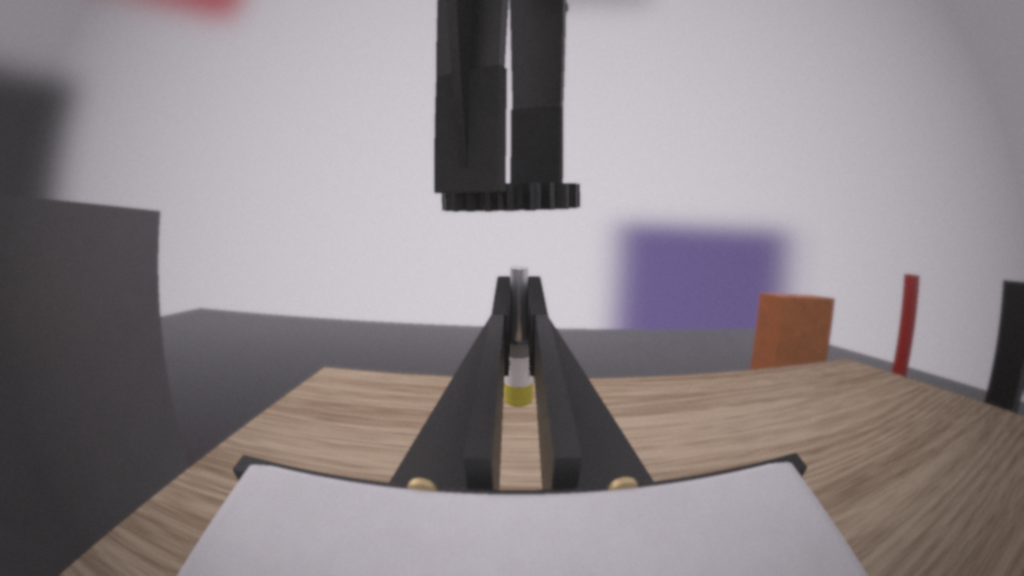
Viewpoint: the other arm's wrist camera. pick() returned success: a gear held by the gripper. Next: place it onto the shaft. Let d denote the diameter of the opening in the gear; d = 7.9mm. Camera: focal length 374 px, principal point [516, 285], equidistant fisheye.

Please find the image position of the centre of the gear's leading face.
[511, 207]

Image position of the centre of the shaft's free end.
[519, 267]

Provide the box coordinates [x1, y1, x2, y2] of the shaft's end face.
[510, 265, 528, 269]

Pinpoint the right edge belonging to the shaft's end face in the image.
[528, 267]

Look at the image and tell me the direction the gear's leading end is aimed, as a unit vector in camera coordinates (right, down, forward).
[0.02, 0.97, 0.25]

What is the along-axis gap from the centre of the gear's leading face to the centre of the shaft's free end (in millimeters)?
24.8 mm

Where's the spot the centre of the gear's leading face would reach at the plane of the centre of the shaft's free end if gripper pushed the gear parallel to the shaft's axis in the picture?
[511, 268]

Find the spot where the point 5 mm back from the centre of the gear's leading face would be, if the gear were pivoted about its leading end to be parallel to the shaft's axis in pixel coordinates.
[511, 195]

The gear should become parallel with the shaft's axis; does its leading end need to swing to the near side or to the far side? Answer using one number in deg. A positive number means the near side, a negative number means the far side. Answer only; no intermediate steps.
1

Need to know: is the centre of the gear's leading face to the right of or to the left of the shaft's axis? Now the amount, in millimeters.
Left, 3.3 mm

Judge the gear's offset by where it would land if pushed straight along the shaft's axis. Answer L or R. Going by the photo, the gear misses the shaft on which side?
L

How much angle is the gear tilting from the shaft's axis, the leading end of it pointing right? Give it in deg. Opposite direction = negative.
1
